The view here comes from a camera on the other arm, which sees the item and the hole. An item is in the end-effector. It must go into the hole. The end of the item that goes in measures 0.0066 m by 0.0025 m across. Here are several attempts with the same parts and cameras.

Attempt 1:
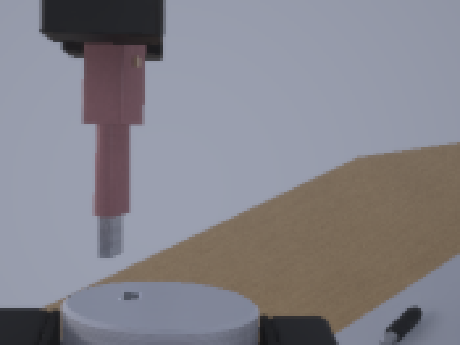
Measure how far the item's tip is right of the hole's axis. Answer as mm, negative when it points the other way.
-4
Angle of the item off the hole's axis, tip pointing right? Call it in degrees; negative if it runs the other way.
0
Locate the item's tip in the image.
(110,255)
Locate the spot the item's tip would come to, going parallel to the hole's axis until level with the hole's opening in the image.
(110,291)

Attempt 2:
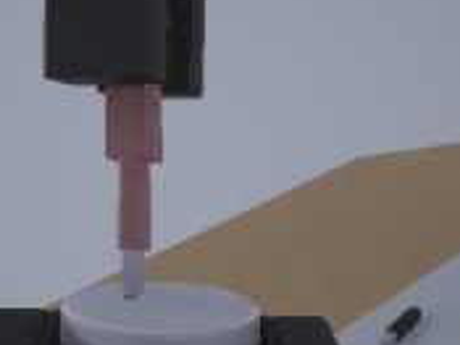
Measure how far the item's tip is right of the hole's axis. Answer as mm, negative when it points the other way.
1
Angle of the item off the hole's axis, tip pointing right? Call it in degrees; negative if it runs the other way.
1
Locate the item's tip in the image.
(134,293)
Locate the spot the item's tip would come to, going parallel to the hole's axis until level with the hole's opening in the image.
(134,297)

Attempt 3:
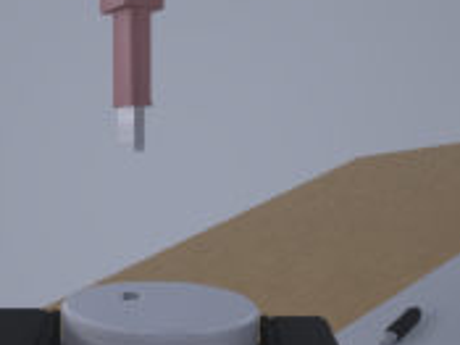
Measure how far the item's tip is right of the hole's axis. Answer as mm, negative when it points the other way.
0
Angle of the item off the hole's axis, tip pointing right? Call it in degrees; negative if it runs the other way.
2
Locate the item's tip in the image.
(131,151)
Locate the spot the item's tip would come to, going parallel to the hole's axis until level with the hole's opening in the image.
(128,298)

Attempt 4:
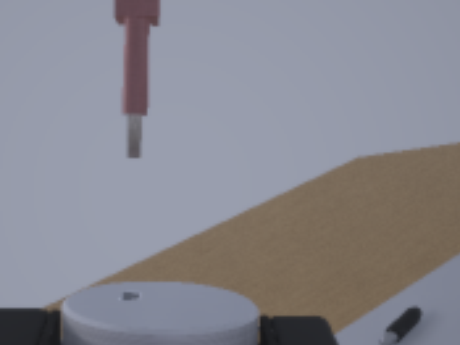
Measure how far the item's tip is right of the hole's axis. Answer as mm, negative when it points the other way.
0
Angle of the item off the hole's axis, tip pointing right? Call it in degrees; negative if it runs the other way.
0
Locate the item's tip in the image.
(134,157)
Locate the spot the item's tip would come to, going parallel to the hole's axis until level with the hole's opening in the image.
(130,295)

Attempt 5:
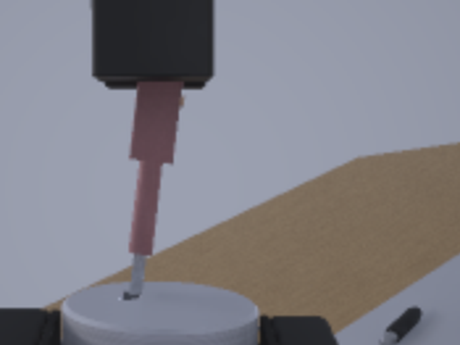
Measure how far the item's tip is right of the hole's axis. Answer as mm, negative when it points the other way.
1
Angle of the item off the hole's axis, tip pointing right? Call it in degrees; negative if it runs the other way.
-5
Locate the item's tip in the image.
(136,291)
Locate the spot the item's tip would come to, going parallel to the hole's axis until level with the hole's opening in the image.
(136,294)

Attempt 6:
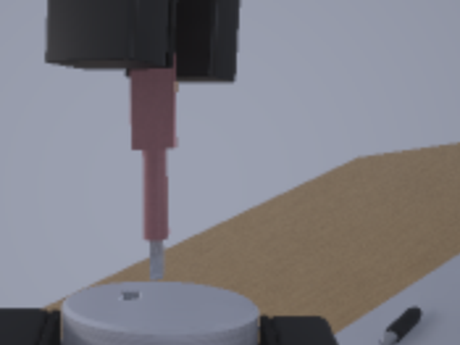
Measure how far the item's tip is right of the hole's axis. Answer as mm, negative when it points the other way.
5
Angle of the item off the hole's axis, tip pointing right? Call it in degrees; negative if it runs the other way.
3
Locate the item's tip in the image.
(157,276)
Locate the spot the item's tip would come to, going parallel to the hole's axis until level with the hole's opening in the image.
(156,290)

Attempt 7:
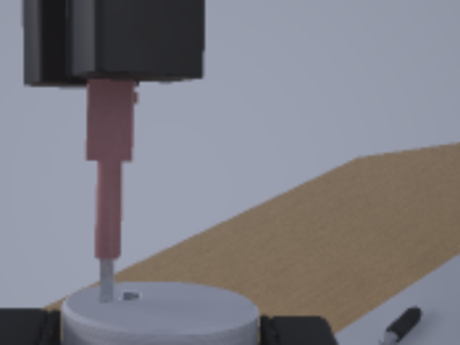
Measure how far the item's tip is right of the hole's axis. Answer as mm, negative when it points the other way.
-5
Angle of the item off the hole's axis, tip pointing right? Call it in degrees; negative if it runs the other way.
0
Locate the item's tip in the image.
(106,299)
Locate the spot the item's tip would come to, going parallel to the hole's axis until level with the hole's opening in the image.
(106,300)

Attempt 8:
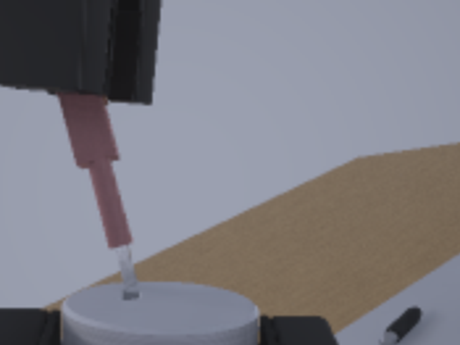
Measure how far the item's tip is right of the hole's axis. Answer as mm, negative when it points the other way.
0
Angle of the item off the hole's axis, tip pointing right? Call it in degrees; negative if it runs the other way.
16
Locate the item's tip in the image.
(132,285)
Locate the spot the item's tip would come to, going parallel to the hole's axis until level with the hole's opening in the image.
(131,289)
